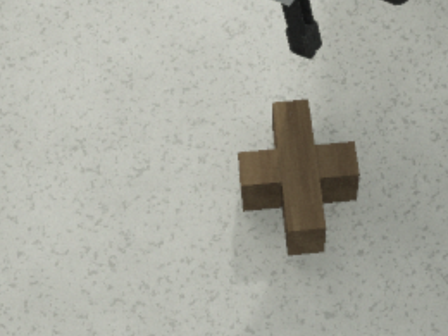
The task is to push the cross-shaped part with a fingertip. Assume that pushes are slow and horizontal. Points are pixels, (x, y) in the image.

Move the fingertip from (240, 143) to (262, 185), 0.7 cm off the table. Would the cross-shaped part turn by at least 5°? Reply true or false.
true
